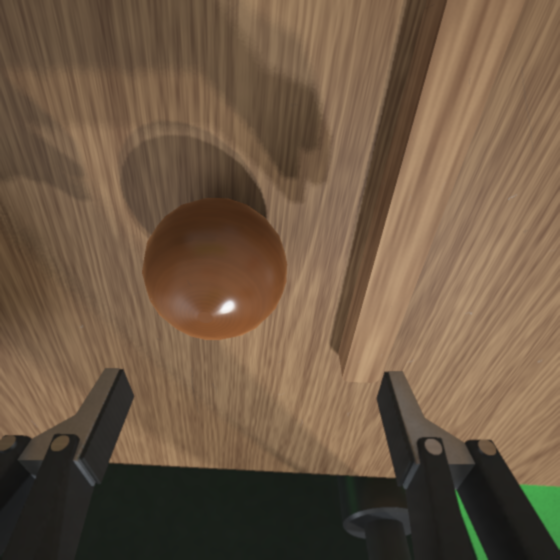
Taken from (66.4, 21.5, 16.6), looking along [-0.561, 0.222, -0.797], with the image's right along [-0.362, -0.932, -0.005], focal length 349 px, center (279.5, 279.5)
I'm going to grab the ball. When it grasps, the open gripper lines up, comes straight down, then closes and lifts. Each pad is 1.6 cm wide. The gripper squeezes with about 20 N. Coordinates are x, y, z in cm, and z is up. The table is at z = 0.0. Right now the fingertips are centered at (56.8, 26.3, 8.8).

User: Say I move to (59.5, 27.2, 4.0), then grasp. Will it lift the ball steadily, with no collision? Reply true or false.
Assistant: true
